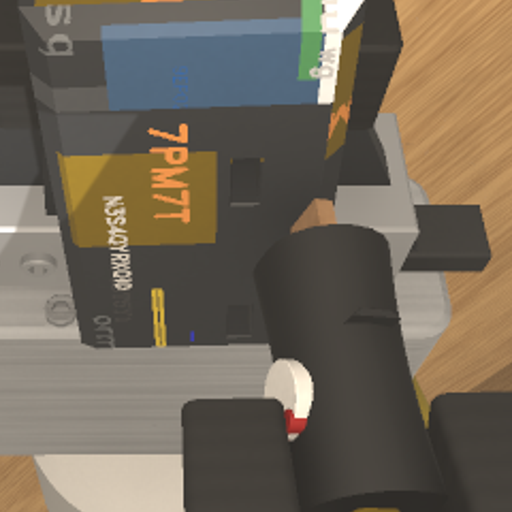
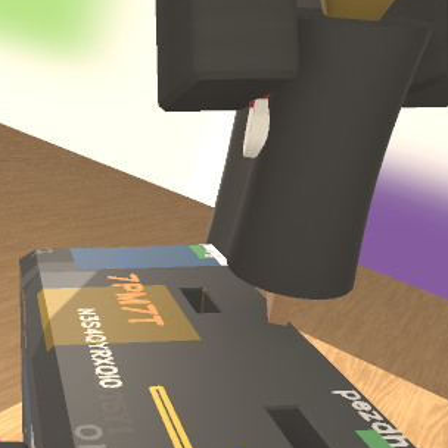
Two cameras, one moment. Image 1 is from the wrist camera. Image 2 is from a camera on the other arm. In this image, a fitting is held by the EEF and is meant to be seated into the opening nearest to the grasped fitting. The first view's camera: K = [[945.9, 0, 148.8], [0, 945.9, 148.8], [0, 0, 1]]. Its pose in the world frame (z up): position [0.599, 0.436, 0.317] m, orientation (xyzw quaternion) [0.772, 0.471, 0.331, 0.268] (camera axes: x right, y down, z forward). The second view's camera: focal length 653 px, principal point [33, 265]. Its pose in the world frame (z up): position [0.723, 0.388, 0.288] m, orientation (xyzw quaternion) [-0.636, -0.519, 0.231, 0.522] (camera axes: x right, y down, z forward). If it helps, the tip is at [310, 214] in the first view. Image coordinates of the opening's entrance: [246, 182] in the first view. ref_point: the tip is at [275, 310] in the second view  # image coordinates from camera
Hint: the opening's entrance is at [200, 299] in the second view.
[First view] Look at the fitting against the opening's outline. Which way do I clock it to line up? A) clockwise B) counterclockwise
B
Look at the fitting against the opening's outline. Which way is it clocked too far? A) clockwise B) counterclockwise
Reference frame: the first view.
A
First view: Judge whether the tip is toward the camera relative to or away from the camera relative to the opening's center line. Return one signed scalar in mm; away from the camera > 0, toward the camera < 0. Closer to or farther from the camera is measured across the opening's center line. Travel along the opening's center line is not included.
+5
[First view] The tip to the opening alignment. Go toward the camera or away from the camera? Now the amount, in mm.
Toward, 5 mm
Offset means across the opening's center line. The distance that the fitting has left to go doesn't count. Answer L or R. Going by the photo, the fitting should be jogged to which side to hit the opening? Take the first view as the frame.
L
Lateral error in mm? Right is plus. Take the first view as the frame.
6 mm
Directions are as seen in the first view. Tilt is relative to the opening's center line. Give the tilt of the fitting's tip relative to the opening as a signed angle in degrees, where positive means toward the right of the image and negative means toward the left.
-2°
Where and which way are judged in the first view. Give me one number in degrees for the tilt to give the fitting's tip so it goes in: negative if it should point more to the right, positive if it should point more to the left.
-2°
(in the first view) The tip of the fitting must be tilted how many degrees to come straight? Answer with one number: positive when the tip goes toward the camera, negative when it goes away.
-7°
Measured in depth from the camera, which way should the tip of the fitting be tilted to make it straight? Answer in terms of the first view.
Away from the camera
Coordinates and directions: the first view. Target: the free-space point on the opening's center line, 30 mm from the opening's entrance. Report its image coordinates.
[276, 498]
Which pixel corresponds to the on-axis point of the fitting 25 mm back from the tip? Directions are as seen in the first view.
[359, 475]
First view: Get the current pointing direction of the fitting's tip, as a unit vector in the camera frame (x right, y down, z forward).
[-0.06, -0.81, 0.58]
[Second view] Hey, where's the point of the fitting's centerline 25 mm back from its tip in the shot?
[339, 56]
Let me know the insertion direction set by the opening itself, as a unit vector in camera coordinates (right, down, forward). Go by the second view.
[0.01, 0.94, 0.35]
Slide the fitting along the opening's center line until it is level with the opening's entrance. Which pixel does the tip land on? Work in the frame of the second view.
[275, 315]
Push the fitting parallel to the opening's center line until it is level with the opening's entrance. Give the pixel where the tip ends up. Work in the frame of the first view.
[310, 210]
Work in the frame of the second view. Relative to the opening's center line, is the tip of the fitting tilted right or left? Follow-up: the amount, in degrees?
Left, 5°
